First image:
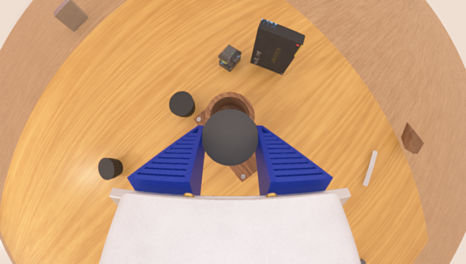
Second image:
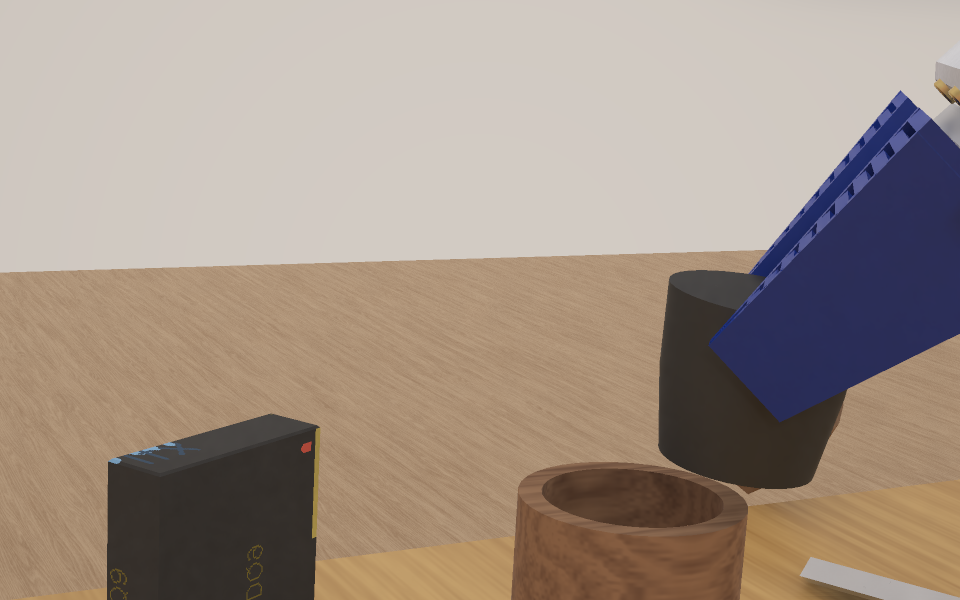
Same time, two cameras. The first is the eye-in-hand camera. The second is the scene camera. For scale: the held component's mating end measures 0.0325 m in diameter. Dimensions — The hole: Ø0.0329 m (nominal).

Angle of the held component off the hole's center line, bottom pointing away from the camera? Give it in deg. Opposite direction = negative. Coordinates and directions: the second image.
+2

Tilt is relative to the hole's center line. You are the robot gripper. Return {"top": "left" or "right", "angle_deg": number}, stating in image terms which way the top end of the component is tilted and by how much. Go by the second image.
{"top": "right", "angle_deg": 5}

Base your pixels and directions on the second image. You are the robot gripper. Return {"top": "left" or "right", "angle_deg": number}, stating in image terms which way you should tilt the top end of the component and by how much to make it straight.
{"top": "left", "angle_deg": 5}
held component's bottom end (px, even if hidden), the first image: [230, 136]
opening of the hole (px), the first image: [229, 115]
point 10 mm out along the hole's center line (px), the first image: [229, 113]
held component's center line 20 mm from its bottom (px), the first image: [230, 137]
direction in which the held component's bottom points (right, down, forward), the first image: [0.02, -0.02, 1.00]
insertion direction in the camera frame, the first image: [0.00, 0.07, 1.00]
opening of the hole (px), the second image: [632, 496]
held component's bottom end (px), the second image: [735, 459]
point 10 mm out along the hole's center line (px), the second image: [636, 443]
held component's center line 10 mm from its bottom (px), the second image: [745, 406]
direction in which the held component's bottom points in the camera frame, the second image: [-0.15, 0.96, 0.23]
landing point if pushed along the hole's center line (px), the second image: [730, 507]
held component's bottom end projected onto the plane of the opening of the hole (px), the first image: [230, 137]
